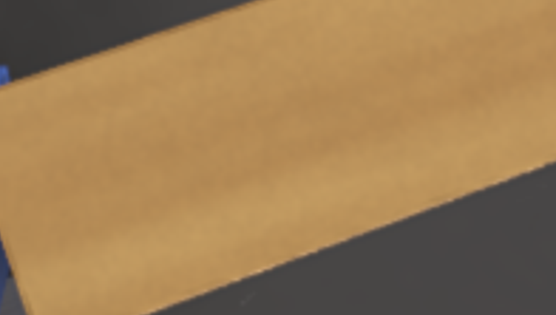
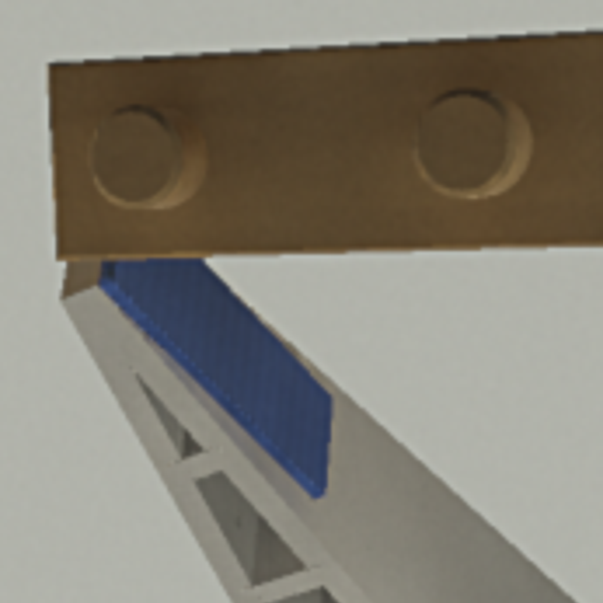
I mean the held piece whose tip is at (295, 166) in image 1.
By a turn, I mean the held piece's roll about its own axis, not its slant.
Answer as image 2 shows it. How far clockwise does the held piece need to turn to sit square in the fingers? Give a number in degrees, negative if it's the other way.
-19

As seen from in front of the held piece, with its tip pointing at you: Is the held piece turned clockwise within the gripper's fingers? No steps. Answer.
yes

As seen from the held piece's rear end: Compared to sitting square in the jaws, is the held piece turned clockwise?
no

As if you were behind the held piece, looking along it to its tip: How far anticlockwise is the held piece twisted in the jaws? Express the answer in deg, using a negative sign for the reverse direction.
19
